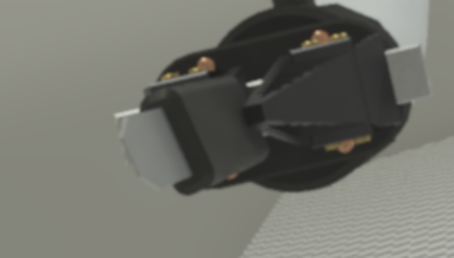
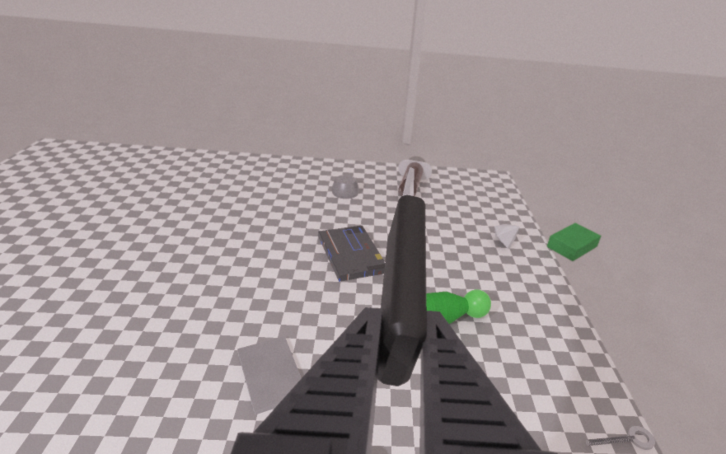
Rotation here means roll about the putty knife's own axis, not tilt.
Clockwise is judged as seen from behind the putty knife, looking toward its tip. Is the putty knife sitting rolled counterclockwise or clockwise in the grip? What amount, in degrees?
clockwise, 12 degrees

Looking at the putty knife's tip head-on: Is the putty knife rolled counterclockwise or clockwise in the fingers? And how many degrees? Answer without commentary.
counterclockwise, 12 degrees

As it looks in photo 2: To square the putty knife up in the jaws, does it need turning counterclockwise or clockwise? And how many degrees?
counterclockwise, 12 degrees

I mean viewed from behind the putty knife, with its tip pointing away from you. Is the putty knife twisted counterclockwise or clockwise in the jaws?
clockwise
